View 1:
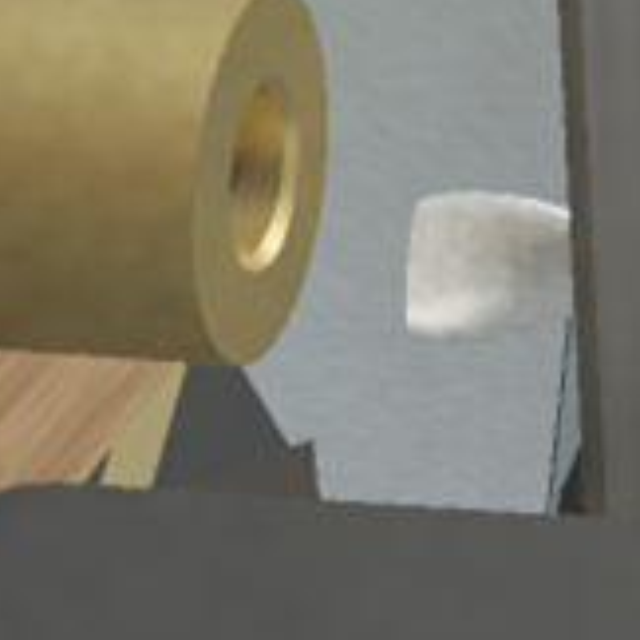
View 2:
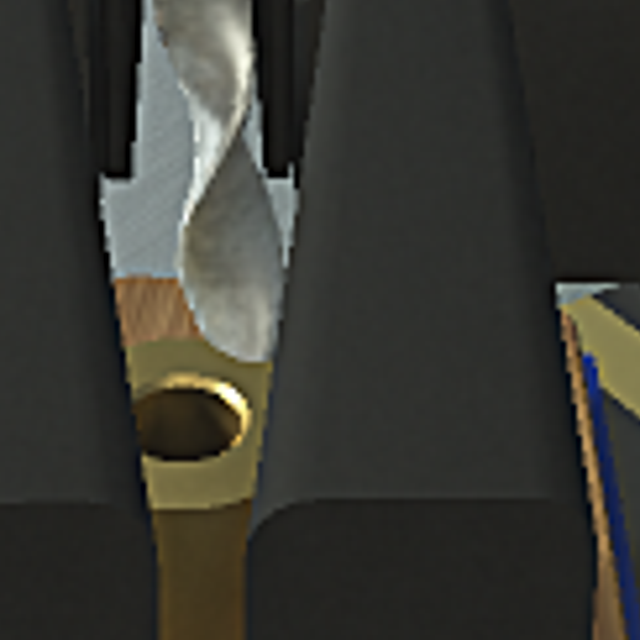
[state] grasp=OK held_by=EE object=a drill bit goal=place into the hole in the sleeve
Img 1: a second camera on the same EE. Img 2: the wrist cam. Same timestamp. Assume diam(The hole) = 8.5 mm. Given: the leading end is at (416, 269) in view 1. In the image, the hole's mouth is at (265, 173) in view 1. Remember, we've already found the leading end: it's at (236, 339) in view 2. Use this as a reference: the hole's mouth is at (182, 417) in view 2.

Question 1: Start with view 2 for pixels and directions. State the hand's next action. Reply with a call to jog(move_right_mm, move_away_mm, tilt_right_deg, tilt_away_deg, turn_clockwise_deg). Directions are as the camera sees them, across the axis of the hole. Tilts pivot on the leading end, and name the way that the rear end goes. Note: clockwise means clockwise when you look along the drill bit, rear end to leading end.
jog(-3.8, 1.8, 4, -5, 0)
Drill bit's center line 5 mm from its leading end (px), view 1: (518, 264)
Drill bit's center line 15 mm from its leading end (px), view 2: (219, 138)
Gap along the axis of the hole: 8 mm
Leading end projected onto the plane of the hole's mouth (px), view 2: (236, 433)
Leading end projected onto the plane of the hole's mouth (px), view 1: (260, 258)
